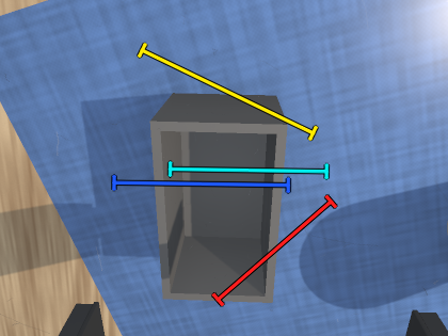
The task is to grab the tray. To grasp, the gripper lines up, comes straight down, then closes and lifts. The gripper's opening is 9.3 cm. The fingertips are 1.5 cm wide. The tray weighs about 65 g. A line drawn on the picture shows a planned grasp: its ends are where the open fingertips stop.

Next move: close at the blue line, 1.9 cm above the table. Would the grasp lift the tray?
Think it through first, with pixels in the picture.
Open fingertips: [114, 182] and [288, 185]
Way in: clear.
The fingers overlap it by 3.6 cm from their tips.
Width at the pads: 5.4 cm
Once gripped, the pads press on it head-on.
Weight: about 65 g
Center of mass: [221, 191], 0.2 cm horizontally from the middle of where it's gripped
The pads can hold that.
Answer: Yes.
